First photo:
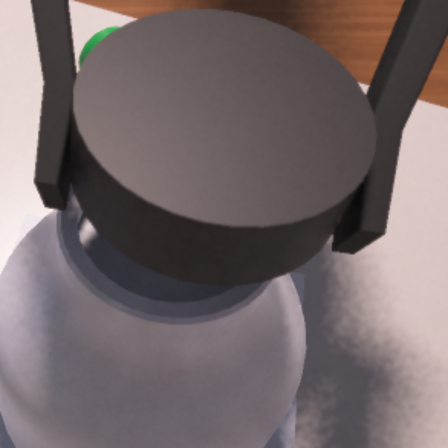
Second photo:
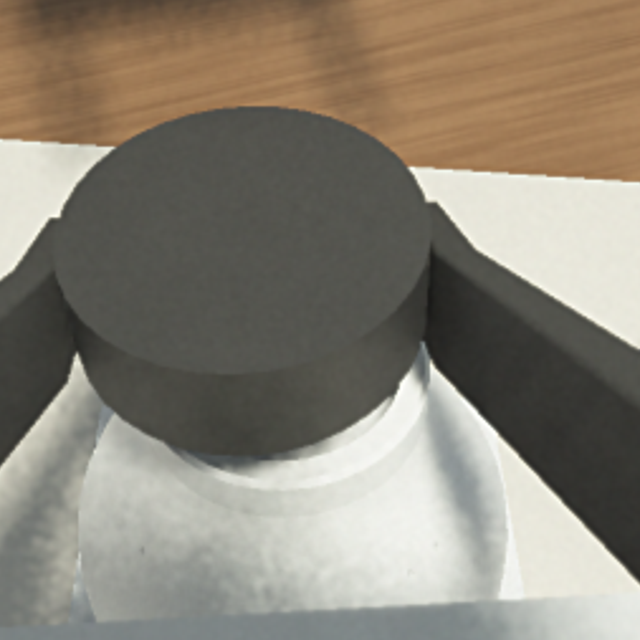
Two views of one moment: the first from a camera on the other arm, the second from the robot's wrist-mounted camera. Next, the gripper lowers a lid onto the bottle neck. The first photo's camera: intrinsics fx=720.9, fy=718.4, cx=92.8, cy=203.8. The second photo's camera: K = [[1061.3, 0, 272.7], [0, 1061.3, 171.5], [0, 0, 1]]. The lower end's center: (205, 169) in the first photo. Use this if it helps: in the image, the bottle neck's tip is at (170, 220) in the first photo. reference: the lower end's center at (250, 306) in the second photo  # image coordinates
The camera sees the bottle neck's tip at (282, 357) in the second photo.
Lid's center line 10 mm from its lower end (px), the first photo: (214, 137)
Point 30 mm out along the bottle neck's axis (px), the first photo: (191, 128)
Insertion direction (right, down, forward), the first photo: [-0.05, 0.60, 0.80]
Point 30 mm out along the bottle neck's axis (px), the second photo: (275, 234)
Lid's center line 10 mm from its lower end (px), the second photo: (245, 264)
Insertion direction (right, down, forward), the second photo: [0.04, 0.75, 0.66]
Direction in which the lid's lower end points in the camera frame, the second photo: [0.05, 0.75, 0.66]
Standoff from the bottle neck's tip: 16.3 mm
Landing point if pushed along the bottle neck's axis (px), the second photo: (255, 369)
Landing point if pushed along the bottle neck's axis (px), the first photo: (192, 216)

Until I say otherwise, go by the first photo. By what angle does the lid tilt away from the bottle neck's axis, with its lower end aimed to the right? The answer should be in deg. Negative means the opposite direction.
-1

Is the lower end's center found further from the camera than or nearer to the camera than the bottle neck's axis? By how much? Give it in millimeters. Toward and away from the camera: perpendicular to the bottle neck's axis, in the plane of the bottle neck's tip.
2.8 mm further

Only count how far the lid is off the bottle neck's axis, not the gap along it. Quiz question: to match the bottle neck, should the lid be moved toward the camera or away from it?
Toward it

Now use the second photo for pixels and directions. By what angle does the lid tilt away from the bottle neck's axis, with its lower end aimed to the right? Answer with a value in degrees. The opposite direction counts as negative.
1
